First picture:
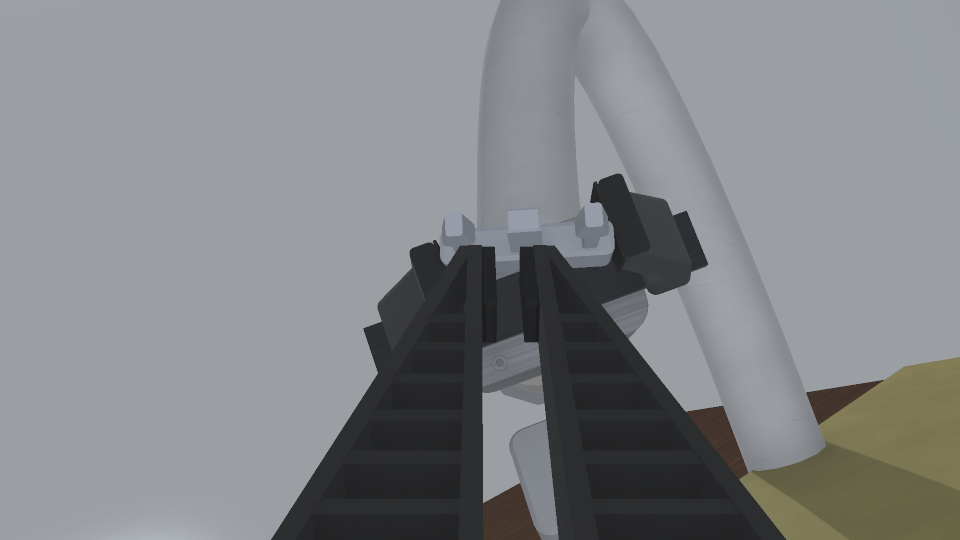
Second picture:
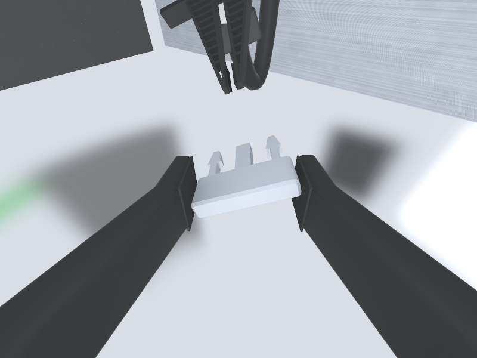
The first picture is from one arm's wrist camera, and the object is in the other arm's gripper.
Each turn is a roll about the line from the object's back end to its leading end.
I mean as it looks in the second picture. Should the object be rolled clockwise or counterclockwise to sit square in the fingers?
clockwise
